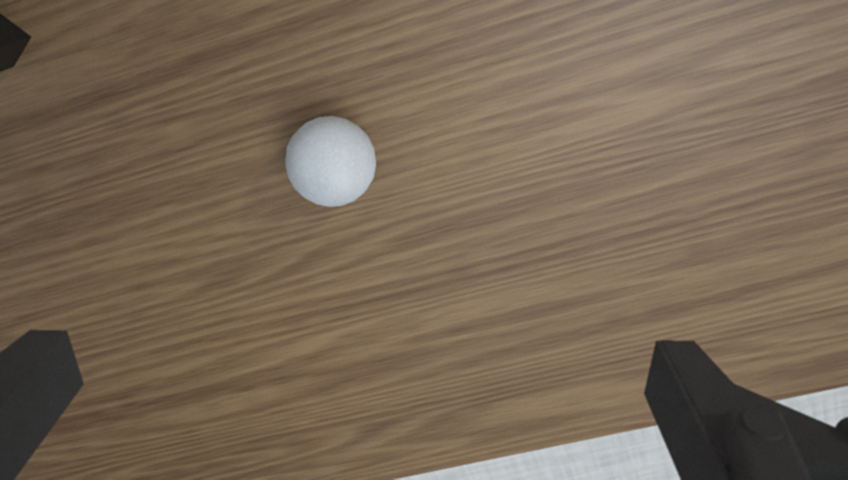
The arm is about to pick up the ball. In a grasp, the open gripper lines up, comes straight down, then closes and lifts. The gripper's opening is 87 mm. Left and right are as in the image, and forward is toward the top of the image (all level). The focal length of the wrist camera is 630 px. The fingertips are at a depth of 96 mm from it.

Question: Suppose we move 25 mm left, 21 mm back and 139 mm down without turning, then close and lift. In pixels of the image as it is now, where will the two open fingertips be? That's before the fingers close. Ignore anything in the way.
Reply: [214, 158] and [454, 162]

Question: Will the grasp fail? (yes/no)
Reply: no
